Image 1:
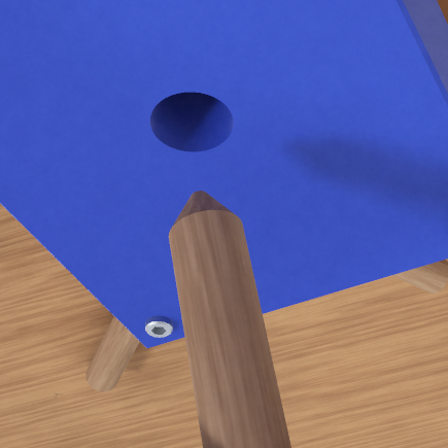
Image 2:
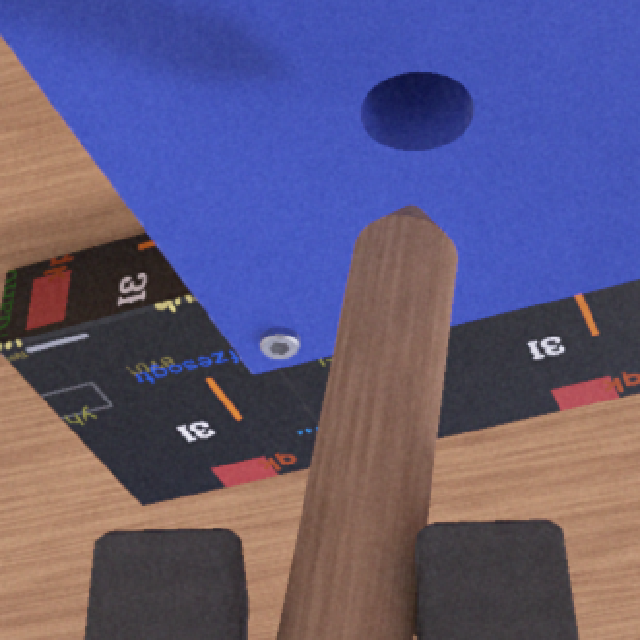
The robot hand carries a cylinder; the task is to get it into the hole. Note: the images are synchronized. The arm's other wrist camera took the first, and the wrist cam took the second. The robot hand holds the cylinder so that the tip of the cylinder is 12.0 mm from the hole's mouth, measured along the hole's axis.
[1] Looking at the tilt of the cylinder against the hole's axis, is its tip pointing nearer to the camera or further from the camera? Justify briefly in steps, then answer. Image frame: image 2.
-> If it were straight, the cylinder would be seen about 50° from end-on
It's seen about 42° from end-on
Its tail end leans 50 - 42 = 8° nearer to the camera, so its tip points further from the camera
=> Further
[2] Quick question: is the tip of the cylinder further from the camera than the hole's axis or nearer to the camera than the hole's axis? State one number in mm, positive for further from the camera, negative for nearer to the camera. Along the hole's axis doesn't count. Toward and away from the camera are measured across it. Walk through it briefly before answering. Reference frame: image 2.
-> Image 2: tip at (411, 213), hole at (417, 112)
Image 1: tip at (198, 195), hole at (191, 122)
Let g be the gap along the axis, d the offset away from image 2's camera, and s the offset to the right in image 2
s ≈ -1.2 mm
In image 2 it looks 8.3 mm out along the axis: 0.72 g + 0.7 d = 8.3
In image 1 it looks 8.3 mm out along the axis: 0.7 g - 0.69 d + 0.18 s = 8.3
Solving: g = 11.8 mm, d = -0.3 mm
=> -0.3
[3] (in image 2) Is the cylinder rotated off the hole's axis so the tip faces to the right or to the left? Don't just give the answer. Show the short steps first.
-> Tip at (411, 213)
30 mm back along its center line: (365, 509)
If it were straight, that would be at (438, 547)
The difference has a component of 68.1 px to the left
At about 14.7 px/mm, that's 68.1 / 14.7 = 4.6 mm
Its tail end leans asin(4.6 / 30) = 9° that way, so its tip points to the right
=> Right
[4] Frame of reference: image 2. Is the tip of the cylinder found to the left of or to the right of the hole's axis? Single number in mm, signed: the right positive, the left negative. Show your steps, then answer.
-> Tip at (411, 213), hole at (417, 112)
Gap along the axis ≈ 12.0 mm
Pushed straight in, it lands at (403, 110)
Its miss has a component of 13.3 px to the left
Scale that way ≈ 11.21 px/mm
Offset = 13.3 / 11.21 = 1.2 mm
=> -1.2
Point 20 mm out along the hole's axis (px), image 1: (185, 249)
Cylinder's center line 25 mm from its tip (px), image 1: (237, 396)
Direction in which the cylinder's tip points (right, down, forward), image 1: [-0.20, -0.77, 0.61]
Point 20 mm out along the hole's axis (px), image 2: (433, 292)
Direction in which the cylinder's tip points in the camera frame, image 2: [0.15, -0.57, 0.81]
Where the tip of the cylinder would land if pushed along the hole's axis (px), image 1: (201, 123)
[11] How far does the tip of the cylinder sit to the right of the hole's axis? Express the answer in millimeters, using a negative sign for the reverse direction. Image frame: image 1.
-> 1.2
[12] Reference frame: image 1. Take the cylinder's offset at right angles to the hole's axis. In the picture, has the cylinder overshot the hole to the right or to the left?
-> It has overshot to the right.
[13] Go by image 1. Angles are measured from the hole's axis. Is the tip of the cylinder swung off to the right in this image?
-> No.
